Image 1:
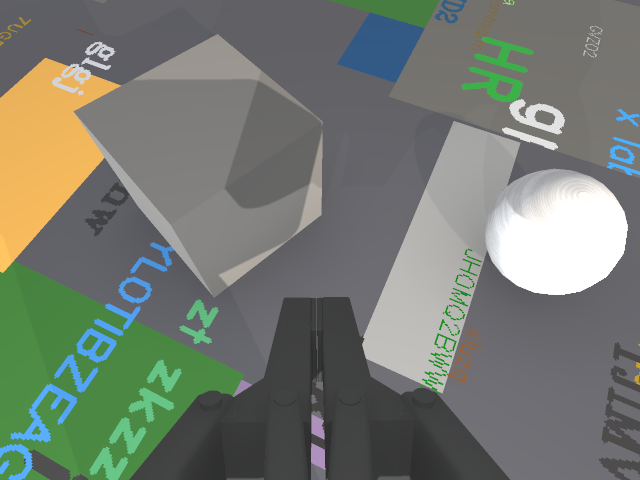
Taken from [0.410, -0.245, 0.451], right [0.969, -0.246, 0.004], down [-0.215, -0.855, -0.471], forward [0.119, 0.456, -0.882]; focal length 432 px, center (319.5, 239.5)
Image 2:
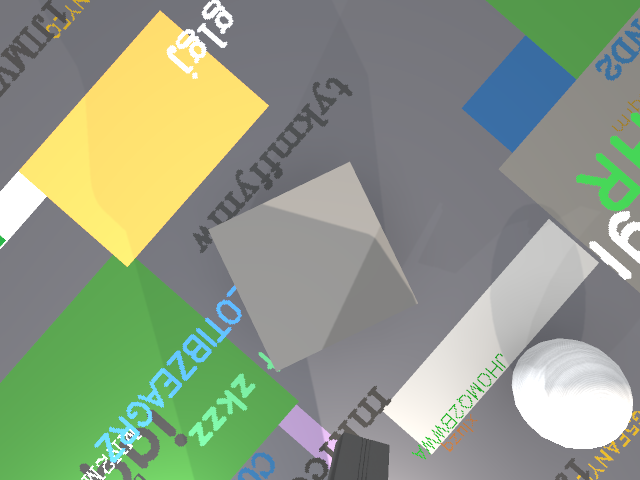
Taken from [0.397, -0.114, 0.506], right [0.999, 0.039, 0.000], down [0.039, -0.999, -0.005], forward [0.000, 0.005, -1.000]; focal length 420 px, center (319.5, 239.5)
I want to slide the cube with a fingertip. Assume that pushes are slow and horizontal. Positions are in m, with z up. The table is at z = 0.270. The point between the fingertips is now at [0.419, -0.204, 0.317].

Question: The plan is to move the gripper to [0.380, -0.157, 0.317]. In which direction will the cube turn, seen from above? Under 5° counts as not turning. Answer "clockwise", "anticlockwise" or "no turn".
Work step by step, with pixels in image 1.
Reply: The push goes from [316, 322] to [179, 225].
In image 1, it goes mostly left.
The center of mass is at [215, 170]. Projected to the push's height, it's at [207, 147].
The push's line passes below the center of mass.
Pushing left, below the center of mass, turns it clockwise.
Answer: clockwise
